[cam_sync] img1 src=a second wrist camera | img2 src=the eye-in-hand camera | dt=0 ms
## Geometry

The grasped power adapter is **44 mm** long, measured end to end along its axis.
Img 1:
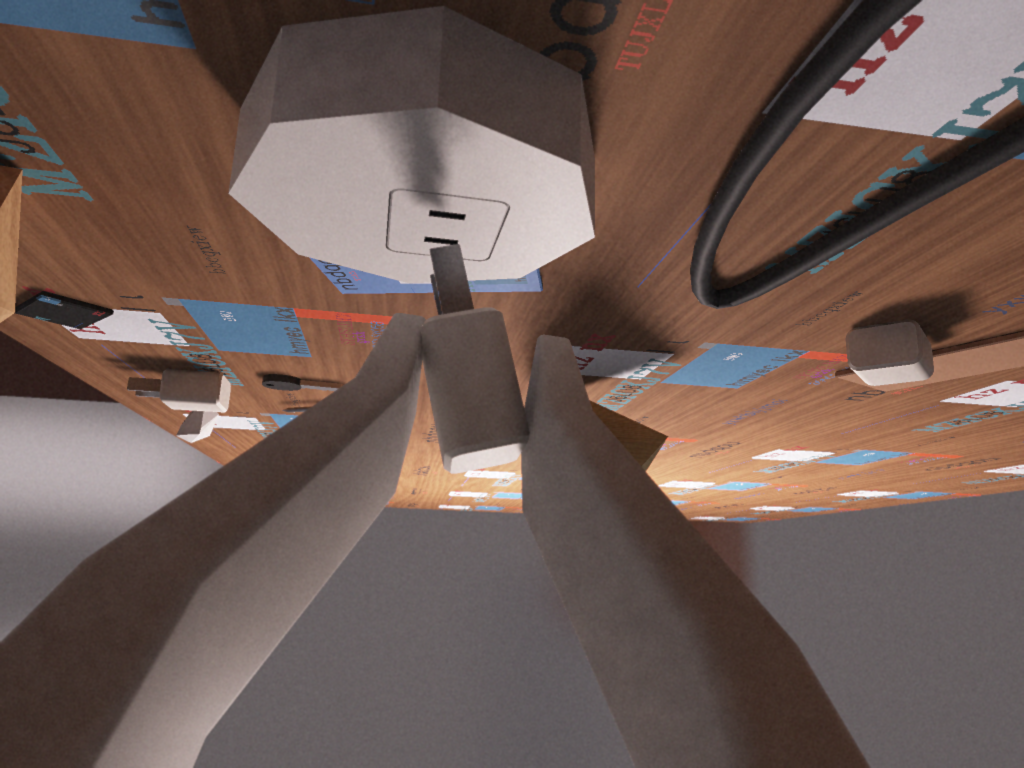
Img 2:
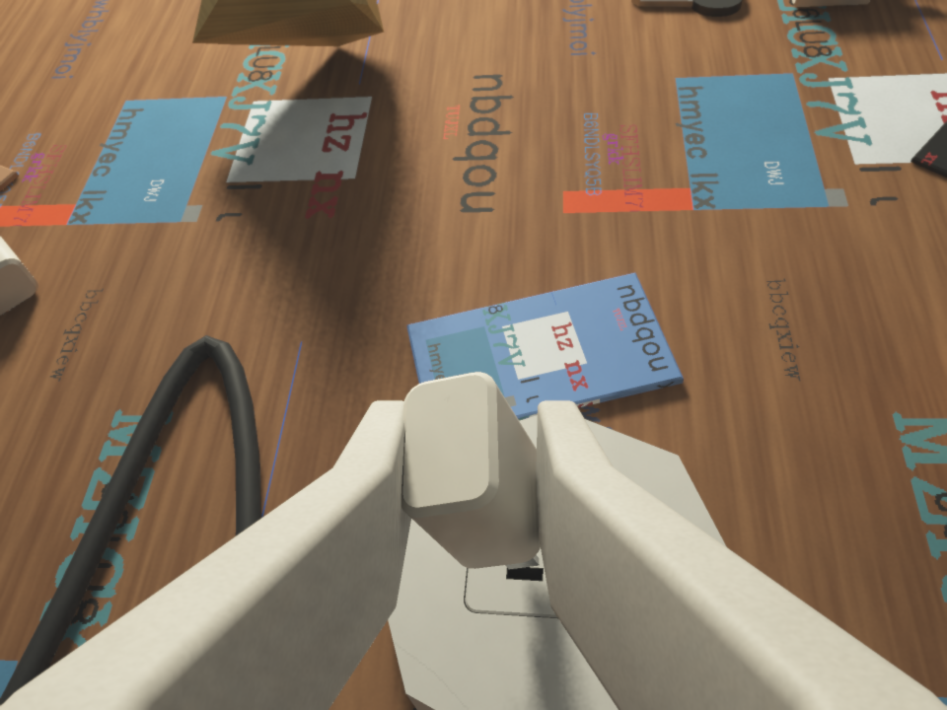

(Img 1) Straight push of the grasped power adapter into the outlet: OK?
No. Swing the grasped power adapter's rear end 14 deg left, pivoting on its tip. Turn it 5 deg clockwise, as seen from its rear end. Shift the grasped power adapter 0.9 mm away from the camera. Then slide it straight in.
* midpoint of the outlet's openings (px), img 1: (444, 228)
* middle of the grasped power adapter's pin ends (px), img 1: (444, 260)
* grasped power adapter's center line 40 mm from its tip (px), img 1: (482, 441)
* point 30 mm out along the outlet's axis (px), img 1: (436, 361)
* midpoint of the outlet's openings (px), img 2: (526, 544)
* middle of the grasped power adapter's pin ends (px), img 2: (523, 533)
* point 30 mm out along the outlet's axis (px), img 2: (520, 480)
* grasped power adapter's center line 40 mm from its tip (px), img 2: (454, 448)
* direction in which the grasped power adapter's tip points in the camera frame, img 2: [0.33, 0.52, 0.78]
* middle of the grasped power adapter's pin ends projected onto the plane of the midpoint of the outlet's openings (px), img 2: (524, 548)
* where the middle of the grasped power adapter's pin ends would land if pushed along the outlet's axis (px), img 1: (446, 226)
